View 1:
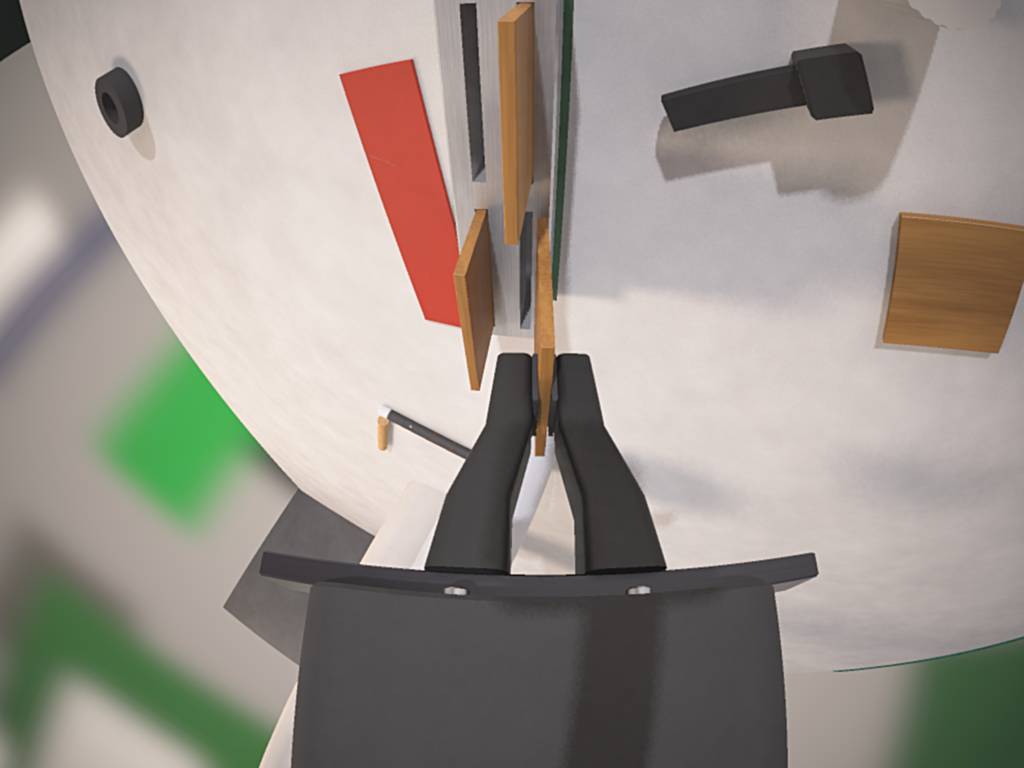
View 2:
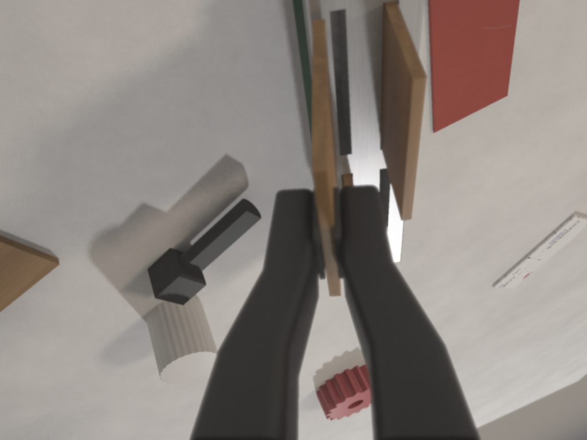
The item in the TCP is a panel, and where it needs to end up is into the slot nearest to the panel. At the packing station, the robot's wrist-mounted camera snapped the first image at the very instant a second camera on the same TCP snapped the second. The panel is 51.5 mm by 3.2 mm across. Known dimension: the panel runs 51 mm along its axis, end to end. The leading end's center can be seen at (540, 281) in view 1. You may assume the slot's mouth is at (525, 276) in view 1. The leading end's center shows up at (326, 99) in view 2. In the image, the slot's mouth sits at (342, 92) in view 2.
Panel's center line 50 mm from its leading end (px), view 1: (543, 408)
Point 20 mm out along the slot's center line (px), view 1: (518, 318)
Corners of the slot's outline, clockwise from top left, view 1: (519, 210), (532, 211), (530, 329), (519, 328)
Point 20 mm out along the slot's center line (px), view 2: (352, 139)
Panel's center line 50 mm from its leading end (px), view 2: (328, 240)
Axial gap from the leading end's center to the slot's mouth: 1.9 mm
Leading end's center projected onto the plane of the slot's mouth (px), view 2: (325, 95)
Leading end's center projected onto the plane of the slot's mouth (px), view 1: (540, 278)

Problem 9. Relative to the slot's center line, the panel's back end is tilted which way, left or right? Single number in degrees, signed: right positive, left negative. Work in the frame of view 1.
6

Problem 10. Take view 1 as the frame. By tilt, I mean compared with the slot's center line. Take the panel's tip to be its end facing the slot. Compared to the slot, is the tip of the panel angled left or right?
Left.

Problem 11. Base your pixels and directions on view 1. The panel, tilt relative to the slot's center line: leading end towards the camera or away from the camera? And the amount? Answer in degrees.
Away, 1°
